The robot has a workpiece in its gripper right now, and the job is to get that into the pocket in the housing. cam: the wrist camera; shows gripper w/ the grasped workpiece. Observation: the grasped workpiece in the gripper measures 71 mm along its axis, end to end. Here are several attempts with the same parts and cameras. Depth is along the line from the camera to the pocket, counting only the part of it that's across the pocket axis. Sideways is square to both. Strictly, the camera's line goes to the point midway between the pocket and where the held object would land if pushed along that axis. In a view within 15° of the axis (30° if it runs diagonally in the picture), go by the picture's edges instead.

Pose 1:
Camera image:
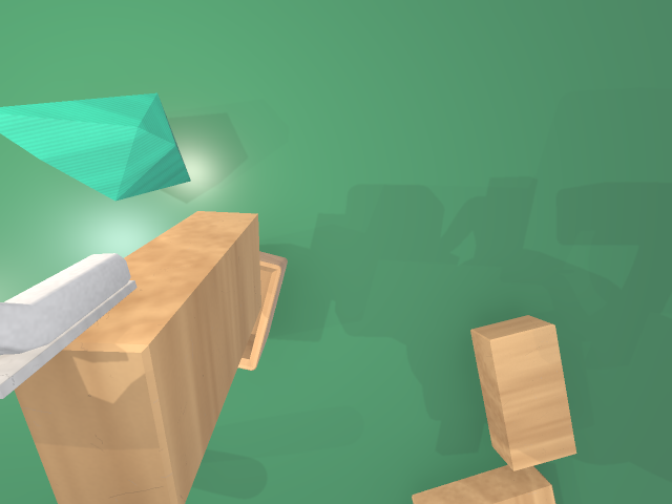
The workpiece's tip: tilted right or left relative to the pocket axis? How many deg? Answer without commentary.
Right, 4°

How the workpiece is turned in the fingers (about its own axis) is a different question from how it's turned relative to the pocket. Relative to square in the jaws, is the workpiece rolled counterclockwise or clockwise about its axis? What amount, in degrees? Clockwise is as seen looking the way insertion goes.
Clockwise, 6°

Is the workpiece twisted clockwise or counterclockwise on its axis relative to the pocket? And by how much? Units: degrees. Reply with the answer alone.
Counterclockwise, 13°

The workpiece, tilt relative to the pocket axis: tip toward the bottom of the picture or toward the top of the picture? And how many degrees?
Up, 18°

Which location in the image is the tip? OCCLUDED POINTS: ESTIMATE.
[232, 260]

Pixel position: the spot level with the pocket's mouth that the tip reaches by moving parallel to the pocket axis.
[240, 257]

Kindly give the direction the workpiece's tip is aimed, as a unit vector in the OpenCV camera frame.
[-0.01, -0.36, 0.93]

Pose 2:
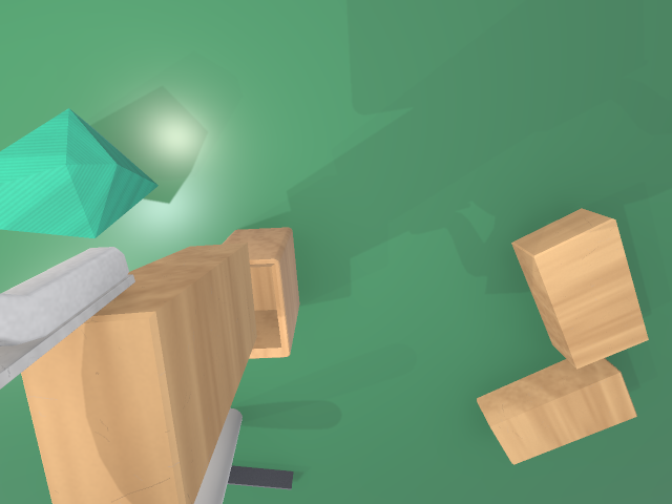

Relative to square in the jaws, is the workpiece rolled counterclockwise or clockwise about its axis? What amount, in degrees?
0°

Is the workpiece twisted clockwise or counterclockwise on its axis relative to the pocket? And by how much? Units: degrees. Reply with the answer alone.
0°

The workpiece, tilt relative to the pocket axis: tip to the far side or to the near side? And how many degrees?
Far side, 12°

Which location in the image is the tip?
[225, 292]

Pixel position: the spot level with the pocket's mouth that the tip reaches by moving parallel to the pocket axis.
[230, 284]

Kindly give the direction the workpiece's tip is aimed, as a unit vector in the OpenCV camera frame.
[-0.08, -0.17, 0.98]

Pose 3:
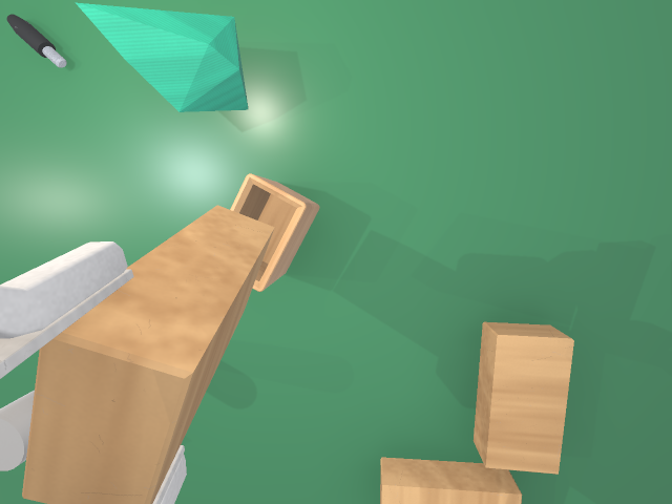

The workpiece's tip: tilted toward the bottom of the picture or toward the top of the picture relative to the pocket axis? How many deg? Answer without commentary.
Up, 15°

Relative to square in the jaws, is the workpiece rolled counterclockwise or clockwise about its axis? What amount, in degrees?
Clockwise, 25°

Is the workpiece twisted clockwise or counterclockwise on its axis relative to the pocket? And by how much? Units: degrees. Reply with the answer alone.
Counterclockwise, 5°

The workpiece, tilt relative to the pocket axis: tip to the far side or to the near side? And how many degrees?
Far side, 2°

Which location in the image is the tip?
[232, 260]

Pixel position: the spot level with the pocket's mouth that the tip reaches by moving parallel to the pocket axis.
[257, 251]

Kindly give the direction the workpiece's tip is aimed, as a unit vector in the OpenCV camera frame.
[-0.01, -0.36, 0.93]

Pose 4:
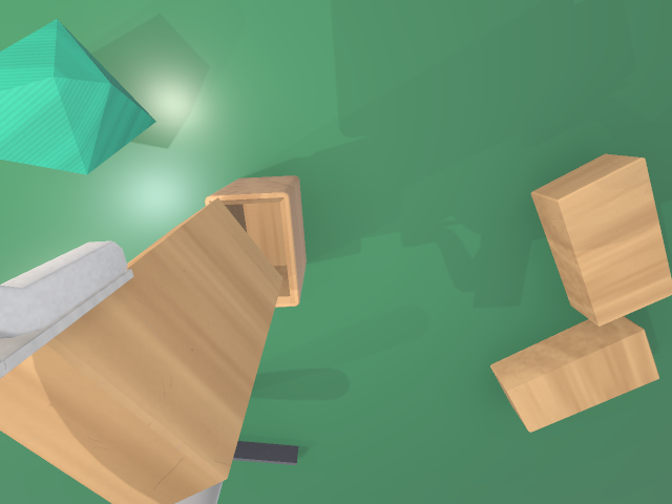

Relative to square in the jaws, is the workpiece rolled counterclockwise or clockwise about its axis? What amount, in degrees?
Counterclockwise, 30°

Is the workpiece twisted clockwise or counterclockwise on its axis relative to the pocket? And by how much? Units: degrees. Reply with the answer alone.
Counterclockwise, 30°

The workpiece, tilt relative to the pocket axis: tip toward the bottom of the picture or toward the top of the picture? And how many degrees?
Up, 2°

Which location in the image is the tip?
[230, 253]

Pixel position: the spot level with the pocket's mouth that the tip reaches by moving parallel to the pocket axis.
[233, 249]

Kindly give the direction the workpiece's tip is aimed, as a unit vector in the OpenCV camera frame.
[-0.02, -0.40, 0.92]

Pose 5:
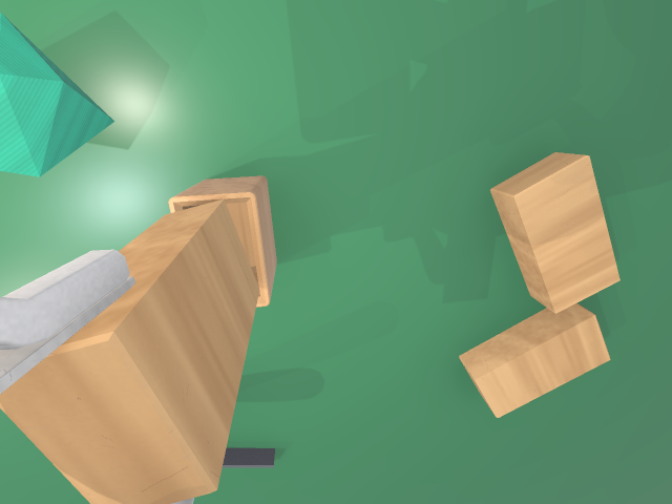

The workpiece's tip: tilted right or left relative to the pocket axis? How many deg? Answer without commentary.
0°

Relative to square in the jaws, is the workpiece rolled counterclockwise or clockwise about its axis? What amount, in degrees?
Counterclockwise, 11°

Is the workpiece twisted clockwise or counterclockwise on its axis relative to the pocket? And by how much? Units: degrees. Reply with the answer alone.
Counterclockwise, 11°

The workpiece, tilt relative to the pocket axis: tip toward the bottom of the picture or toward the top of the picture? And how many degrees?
Up, 3°

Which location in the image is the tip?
[215, 253]

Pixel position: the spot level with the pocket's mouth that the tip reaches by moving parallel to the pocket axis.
[217, 250]

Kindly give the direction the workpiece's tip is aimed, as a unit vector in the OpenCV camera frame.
[-0.11, -0.39, 0.91]
